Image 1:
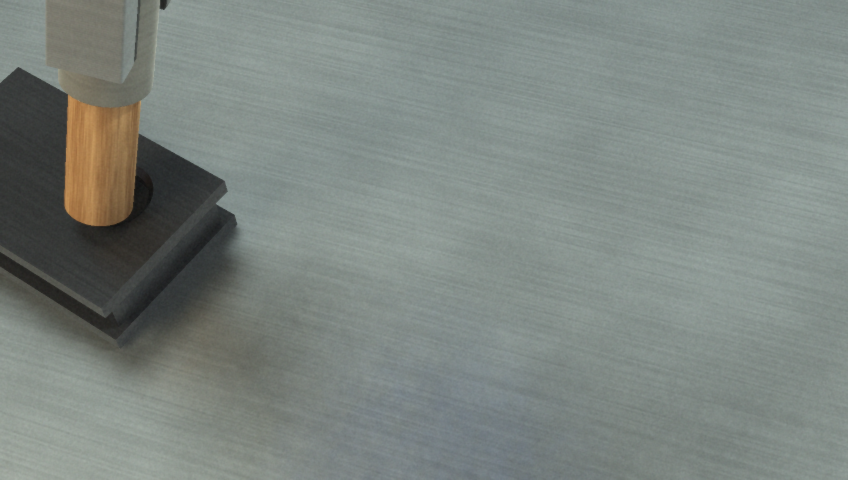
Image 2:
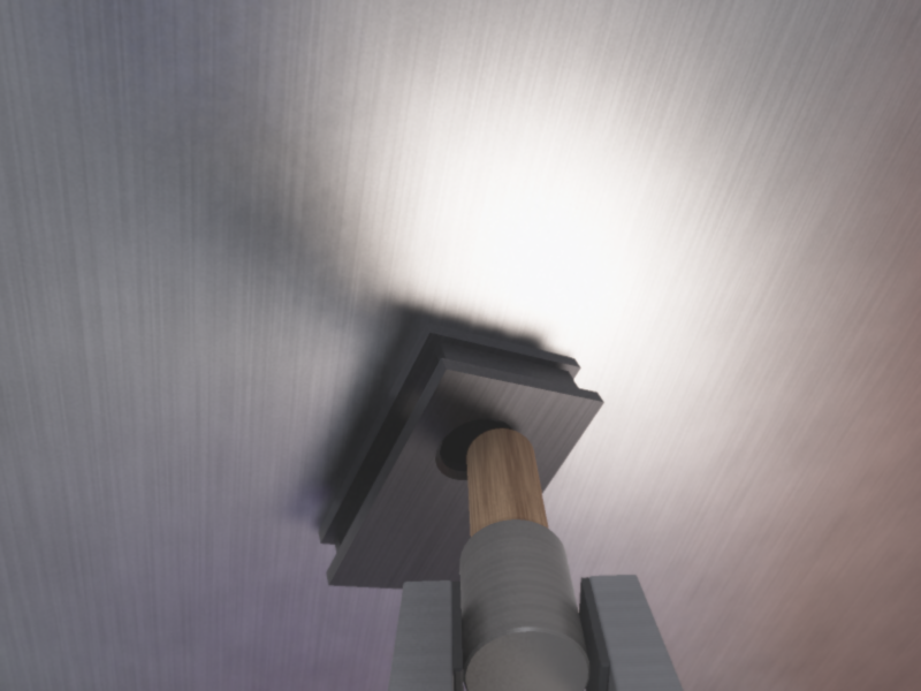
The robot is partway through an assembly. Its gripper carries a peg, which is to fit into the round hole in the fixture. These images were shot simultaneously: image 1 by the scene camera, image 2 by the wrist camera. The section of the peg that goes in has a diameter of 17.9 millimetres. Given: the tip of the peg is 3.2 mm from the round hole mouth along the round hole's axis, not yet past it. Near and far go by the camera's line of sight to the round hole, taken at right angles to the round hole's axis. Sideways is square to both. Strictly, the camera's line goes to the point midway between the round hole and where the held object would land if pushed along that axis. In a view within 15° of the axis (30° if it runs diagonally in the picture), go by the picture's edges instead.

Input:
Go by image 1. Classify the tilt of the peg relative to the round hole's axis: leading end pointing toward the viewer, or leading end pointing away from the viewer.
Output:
Toward
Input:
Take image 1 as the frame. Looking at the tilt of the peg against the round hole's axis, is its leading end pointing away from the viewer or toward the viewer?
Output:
Toward
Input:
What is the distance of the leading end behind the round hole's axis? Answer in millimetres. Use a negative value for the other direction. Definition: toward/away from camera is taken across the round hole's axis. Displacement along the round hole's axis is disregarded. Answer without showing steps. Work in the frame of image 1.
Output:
-4
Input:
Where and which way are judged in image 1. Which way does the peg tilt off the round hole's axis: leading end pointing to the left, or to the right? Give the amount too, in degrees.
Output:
Left, 19 deg
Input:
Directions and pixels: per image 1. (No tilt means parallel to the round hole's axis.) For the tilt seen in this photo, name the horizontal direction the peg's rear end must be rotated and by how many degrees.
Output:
Left, 19°
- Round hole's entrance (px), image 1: (112, 194)
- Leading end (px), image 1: (98, 204)
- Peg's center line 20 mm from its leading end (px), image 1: (102, 144)
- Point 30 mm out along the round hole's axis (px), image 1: (83, 121)
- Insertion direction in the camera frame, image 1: [0.07, 0.59, 0.81]
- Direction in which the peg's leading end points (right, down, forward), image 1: [-0.19, 0.74, 0.64]
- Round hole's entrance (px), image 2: (475, 450)
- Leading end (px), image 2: (500, 457)
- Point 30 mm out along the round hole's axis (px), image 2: (514, 538)
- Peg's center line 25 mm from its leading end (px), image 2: (507, 517)
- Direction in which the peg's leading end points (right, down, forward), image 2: [-0.02, -0.43, 0.90]
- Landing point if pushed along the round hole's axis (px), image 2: (496, 449)
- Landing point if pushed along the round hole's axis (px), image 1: (101, 211)
